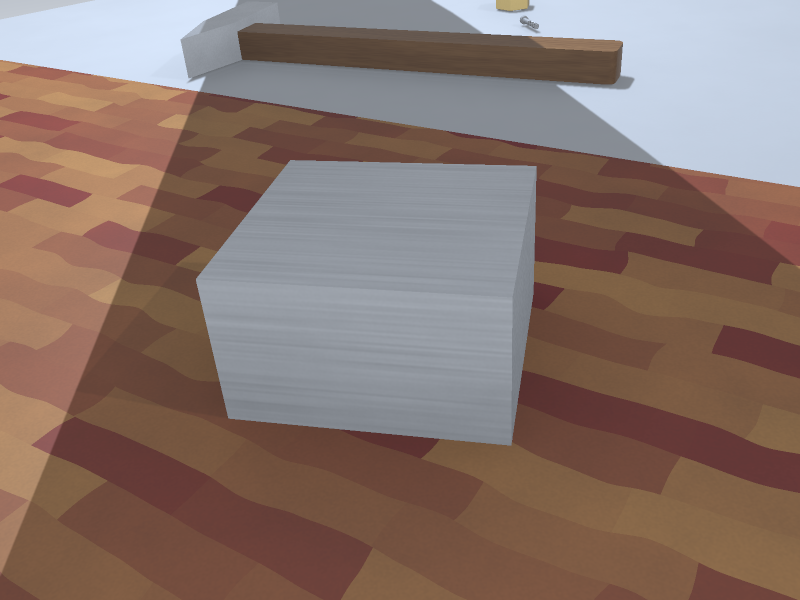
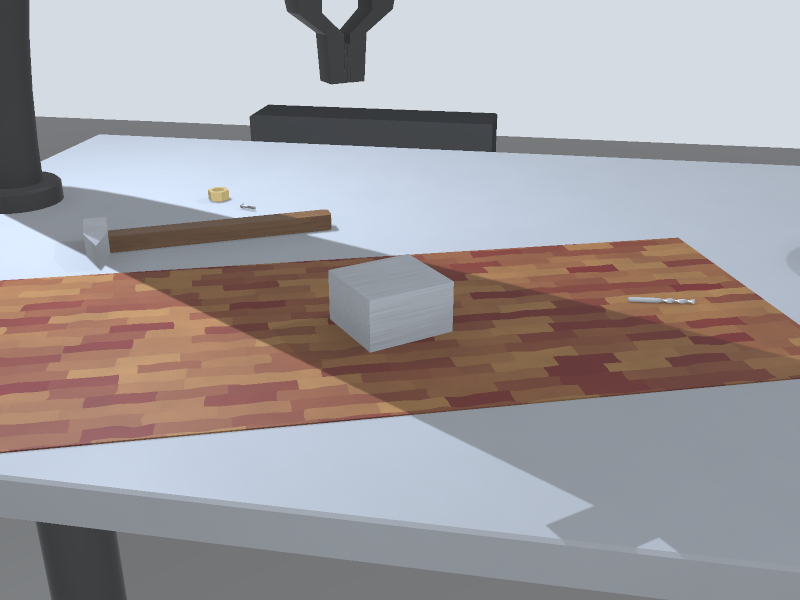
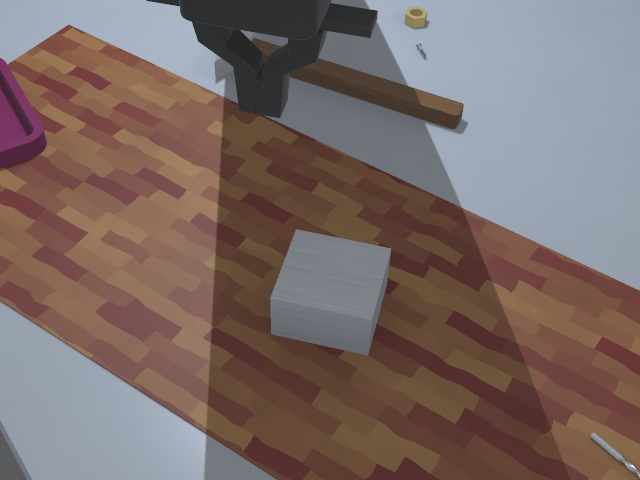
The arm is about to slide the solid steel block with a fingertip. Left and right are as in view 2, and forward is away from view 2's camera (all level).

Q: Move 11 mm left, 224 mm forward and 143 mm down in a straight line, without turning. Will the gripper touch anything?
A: No
